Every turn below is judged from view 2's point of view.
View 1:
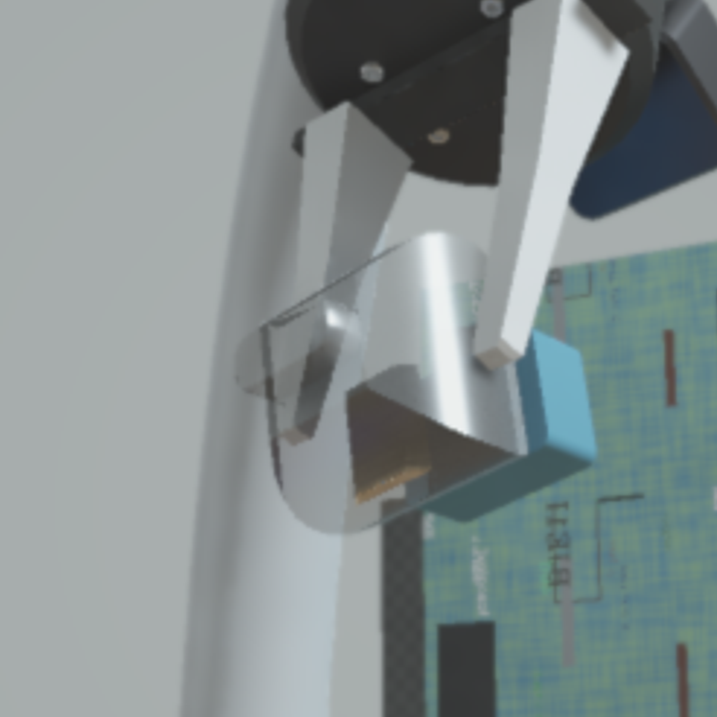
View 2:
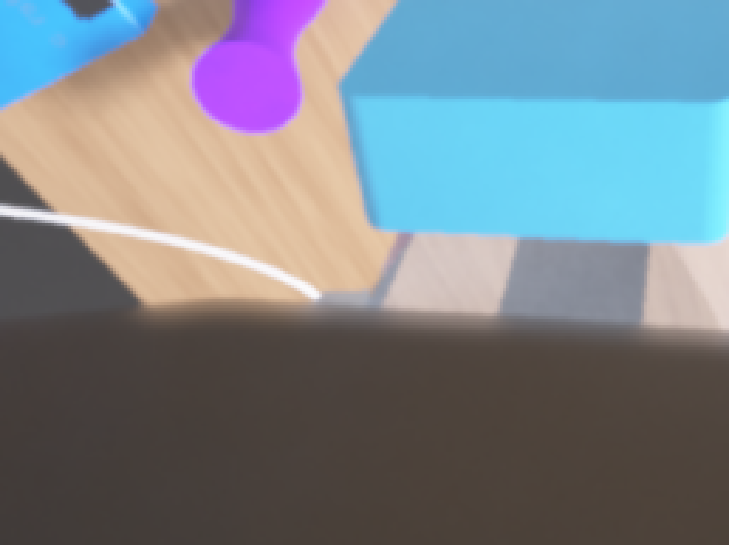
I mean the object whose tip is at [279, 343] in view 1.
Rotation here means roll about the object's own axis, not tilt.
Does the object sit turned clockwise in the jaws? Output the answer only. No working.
Yes
